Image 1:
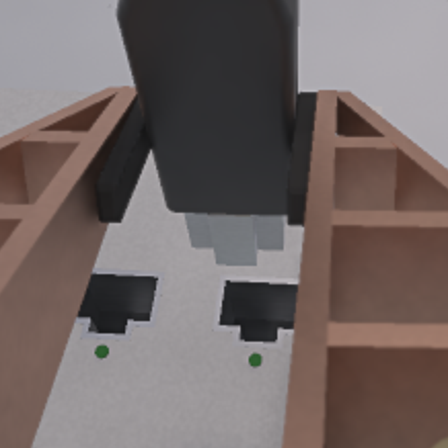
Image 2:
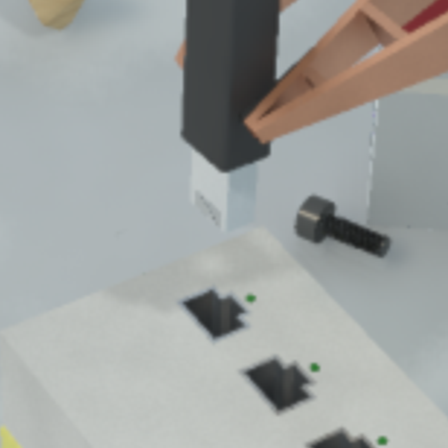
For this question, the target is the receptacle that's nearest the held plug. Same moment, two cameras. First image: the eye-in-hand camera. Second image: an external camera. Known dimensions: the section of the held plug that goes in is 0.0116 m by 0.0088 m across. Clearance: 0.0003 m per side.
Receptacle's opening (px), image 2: [213, 314]
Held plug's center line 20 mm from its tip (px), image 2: [226, 124]
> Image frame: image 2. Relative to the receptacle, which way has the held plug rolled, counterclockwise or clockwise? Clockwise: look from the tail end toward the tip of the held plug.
Counterclockwise
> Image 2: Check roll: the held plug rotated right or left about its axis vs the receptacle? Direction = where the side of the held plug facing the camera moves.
Right
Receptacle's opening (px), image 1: [262, 304]
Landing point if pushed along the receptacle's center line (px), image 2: [218, 316]
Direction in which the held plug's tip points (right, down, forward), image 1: [-0.05, 0.57, 0.82]
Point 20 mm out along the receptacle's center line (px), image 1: [251, 246]
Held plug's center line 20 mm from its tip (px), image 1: [231, 150]
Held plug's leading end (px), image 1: [240, 226]
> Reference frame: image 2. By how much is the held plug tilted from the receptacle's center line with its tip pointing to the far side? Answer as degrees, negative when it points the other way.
-4
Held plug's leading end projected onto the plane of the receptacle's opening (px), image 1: [255, 307]
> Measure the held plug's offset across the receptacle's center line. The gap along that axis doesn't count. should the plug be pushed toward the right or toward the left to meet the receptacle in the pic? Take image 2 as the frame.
toward the left
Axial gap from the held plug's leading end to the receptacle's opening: 26.6 mm
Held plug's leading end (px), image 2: [222, 212]
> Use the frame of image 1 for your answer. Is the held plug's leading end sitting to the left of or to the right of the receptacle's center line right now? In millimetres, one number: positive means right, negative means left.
-1.1
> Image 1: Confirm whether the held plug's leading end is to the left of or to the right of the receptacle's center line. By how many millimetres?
1.1 mm left
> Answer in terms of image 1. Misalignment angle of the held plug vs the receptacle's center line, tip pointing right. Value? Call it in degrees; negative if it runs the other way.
-2
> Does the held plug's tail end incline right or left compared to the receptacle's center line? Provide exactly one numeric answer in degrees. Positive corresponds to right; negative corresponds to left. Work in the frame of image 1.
2
